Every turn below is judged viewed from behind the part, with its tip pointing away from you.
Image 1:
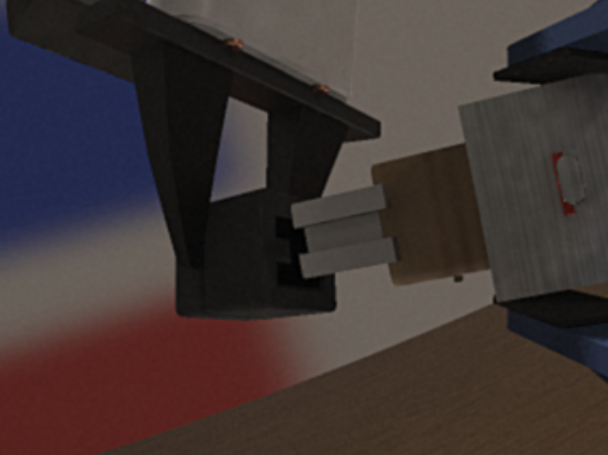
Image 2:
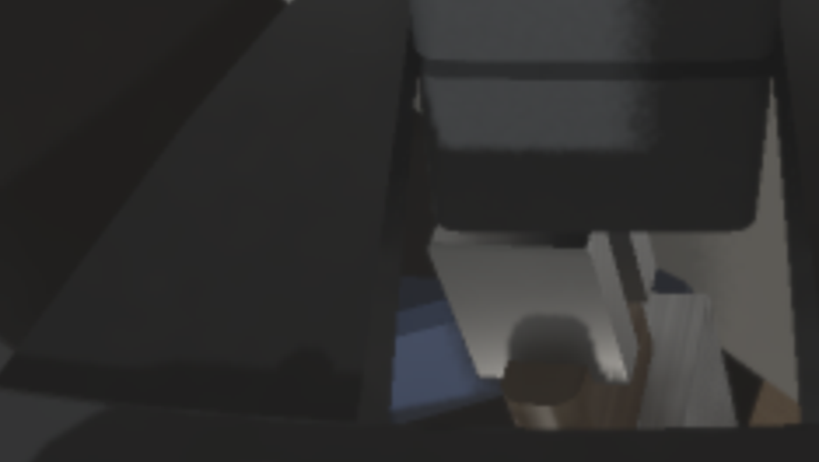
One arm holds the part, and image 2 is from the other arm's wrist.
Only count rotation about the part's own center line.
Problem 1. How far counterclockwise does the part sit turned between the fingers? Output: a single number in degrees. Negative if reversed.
-3
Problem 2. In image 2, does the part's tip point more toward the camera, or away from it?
toward
